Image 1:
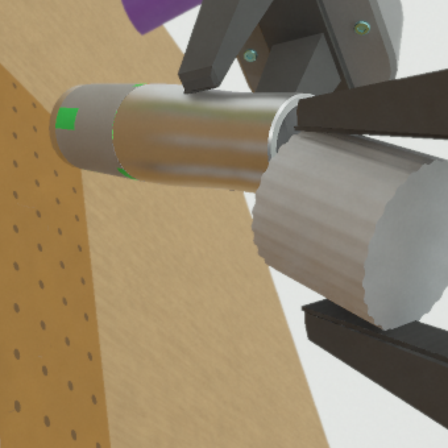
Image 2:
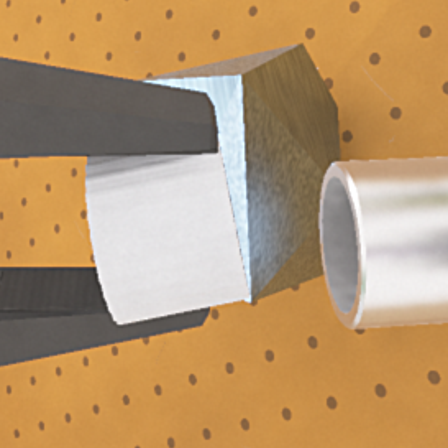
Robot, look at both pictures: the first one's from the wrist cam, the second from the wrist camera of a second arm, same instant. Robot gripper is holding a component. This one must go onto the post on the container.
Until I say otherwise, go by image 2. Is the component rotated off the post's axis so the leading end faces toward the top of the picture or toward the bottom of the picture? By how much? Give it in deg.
8° up

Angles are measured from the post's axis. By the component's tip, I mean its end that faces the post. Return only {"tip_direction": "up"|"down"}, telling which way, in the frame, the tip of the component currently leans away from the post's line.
{"tip_direction": "up"}

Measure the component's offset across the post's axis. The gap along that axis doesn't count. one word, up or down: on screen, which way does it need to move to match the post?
down

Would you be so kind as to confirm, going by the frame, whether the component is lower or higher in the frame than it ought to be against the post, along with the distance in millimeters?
Higher, 5.7 mm

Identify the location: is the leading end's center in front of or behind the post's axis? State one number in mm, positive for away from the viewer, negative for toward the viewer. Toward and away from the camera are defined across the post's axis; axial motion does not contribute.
17.3

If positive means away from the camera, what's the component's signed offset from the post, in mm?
+17.3 mm

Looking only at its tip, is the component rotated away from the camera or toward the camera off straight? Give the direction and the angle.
Toward the camera, 8°

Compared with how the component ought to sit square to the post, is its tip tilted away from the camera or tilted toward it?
Toward it

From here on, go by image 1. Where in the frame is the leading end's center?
[306, 199]

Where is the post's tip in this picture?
[306, 147]

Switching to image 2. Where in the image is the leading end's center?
[232, 210]

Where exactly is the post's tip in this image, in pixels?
[338, 243]

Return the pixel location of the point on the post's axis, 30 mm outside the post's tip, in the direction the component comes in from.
[124, 255]

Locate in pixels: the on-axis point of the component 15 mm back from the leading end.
[141, 228]

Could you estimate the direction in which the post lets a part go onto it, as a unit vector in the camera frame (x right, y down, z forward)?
[0.99, -0.03, 0.12]

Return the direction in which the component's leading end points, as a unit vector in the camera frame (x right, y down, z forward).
[0.98, -0.20, 0.01]

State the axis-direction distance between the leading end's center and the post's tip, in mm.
12.6

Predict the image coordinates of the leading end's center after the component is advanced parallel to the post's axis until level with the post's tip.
[308, 206]

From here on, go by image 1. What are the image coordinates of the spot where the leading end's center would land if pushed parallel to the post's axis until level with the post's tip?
[251, 189]

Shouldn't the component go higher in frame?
Yes
